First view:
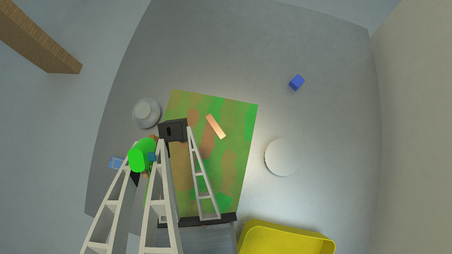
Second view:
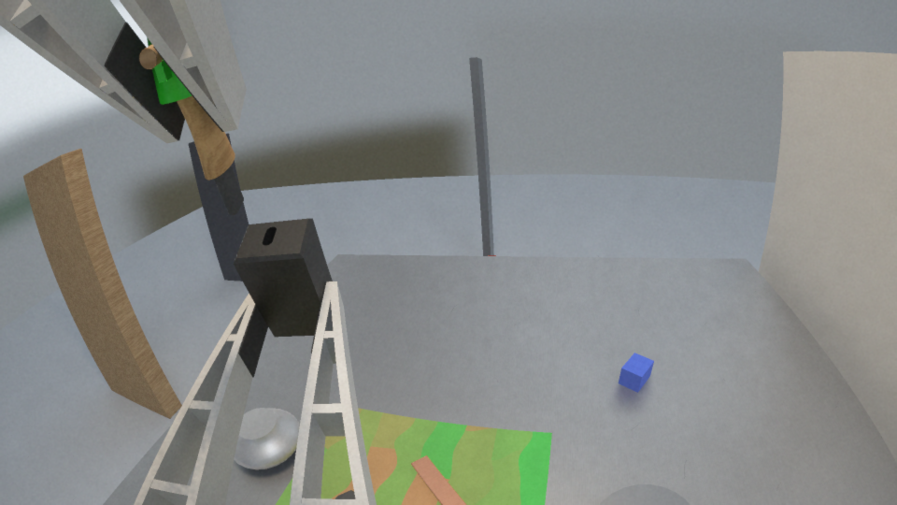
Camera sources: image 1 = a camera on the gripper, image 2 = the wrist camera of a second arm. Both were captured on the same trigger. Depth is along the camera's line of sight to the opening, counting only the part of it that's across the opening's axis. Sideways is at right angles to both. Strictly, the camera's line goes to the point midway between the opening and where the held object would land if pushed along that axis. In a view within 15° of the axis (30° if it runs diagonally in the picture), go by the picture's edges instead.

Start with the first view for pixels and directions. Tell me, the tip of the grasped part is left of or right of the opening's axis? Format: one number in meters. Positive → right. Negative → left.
-0.0035
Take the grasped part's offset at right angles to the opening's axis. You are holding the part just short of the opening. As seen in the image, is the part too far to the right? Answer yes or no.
No
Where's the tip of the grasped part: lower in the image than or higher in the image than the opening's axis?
Lower
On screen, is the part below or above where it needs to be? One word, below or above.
below
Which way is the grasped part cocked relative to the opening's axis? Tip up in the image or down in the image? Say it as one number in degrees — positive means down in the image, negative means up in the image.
-0.1
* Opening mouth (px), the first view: (168, 131)
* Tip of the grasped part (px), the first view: (161, 140)
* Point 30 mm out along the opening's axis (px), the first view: (161, 136)
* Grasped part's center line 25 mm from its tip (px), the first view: (153, 146)
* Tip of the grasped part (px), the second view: (236, 206)
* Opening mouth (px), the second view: (269, 235)
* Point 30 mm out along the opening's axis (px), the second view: (241, 161)
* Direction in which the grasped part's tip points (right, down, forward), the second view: [0.02, 0.71, 0.70]
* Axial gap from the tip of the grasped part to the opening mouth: 0.0177 m
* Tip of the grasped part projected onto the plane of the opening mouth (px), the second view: (254, 248)
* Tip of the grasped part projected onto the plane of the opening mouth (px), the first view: (165, 137)
